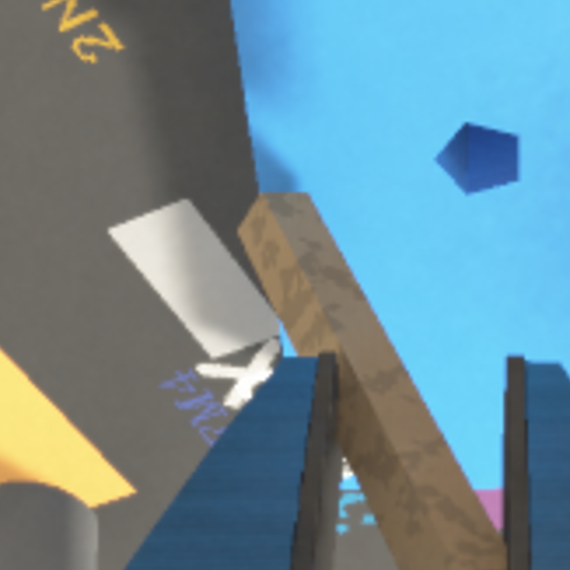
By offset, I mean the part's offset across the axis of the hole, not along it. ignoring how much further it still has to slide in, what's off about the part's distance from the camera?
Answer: it's too far
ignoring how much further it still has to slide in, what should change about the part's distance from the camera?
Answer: make it closer
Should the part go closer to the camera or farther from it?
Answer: Closer
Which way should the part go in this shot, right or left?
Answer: It should go right.
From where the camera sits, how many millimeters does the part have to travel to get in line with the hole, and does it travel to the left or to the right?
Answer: 20 mm, to the right
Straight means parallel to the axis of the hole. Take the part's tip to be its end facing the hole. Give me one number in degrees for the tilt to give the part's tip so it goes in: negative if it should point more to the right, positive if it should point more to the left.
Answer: -23°
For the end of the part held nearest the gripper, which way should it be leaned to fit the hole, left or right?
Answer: left
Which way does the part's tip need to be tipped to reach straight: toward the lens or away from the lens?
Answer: Toward the lens, by 4°.
